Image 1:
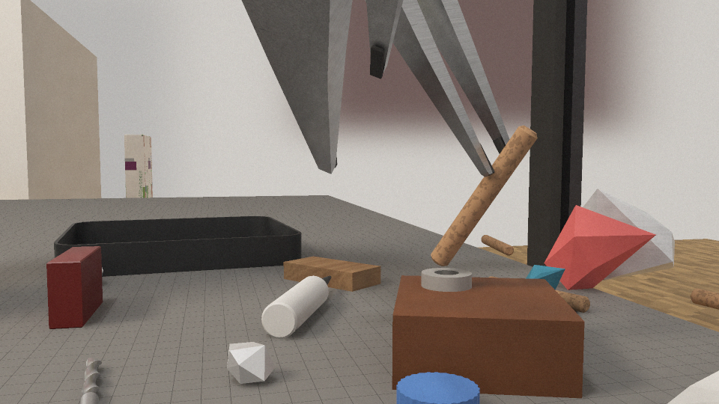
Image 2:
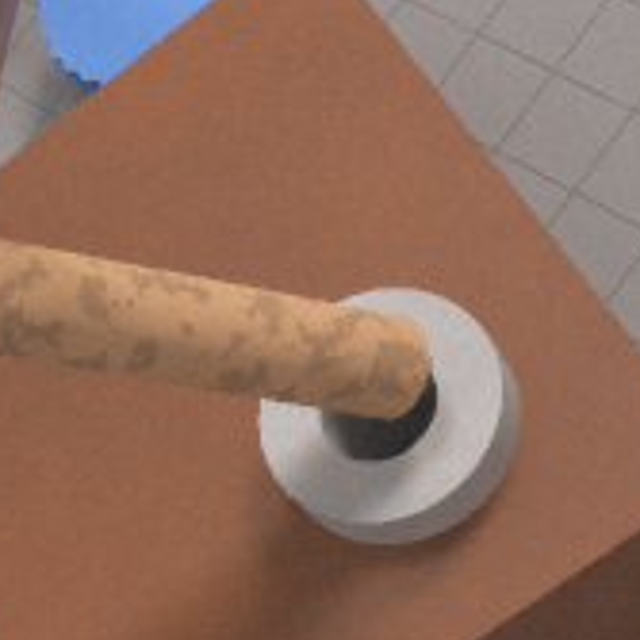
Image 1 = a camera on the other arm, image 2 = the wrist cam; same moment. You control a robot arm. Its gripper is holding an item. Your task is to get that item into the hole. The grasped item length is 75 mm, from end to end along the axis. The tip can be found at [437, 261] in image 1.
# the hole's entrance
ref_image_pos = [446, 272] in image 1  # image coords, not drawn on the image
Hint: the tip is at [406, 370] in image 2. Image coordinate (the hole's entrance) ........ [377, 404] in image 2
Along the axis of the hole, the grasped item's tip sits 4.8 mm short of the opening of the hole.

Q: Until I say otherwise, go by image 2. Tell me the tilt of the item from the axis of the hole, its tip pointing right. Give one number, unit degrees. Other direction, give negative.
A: +34

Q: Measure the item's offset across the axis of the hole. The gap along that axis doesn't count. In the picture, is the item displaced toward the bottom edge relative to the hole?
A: No

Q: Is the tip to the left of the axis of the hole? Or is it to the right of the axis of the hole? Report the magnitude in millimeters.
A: Right, 4.4 mm

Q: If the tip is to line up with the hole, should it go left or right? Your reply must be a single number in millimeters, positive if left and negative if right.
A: +4.4

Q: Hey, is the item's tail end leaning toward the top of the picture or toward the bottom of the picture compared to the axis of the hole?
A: Down
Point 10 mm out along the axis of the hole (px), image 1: [446, 251]
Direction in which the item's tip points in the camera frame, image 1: [-0.49, 0.80, 0.33]
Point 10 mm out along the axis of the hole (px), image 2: [344, 366]
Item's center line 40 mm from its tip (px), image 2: [38, 305]
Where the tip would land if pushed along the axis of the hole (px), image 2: [421, 388]
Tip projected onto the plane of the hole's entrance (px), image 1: [437, 271]
